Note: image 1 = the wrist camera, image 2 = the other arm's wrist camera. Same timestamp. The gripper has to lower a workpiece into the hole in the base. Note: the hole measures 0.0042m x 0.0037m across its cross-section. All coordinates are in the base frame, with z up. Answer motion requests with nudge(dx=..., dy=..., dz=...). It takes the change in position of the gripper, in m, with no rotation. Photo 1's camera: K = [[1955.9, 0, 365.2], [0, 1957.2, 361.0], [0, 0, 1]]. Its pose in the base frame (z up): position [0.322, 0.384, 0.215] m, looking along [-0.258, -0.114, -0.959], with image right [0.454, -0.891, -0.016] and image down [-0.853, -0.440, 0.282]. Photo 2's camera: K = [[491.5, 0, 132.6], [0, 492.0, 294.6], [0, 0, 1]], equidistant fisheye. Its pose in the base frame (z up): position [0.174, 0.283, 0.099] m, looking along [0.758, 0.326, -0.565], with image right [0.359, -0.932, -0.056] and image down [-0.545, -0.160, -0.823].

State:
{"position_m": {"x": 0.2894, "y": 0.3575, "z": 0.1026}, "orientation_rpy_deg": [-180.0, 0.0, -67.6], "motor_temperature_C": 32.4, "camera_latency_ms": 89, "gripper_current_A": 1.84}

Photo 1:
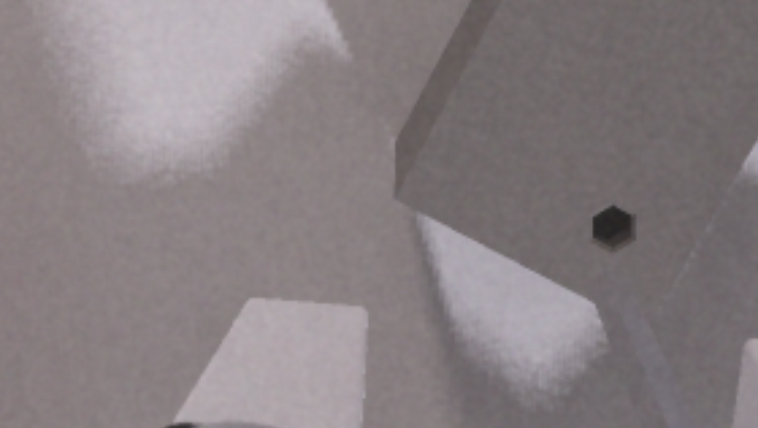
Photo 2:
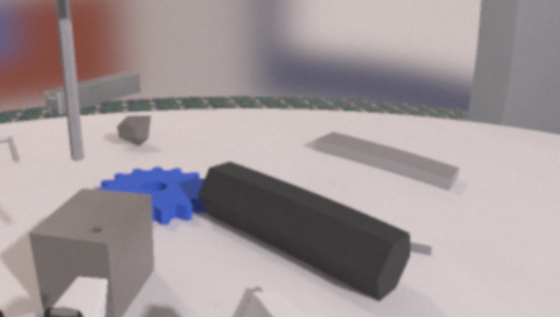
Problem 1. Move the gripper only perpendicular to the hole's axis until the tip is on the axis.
nudge(dx=0.0013, dy=-0.0023, dz=0.0000)
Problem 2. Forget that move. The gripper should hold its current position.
nudge(dx=0.0000, dy=0.0000, dz=0.0000)
